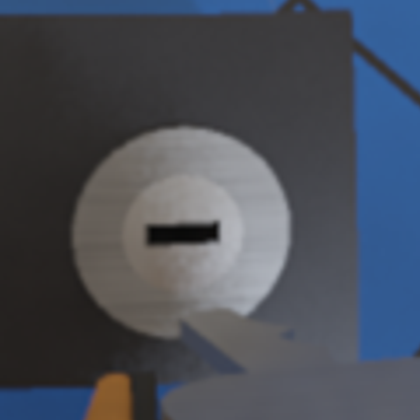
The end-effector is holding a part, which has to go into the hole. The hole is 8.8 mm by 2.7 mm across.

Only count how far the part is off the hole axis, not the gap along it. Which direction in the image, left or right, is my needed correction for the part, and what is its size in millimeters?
Right, 3.7 mm
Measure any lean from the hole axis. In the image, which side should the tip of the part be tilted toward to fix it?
Right
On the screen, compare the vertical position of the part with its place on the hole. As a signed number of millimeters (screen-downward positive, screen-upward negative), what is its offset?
+3.8 mm
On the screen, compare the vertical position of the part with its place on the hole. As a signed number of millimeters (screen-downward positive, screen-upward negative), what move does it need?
-3.8 mm
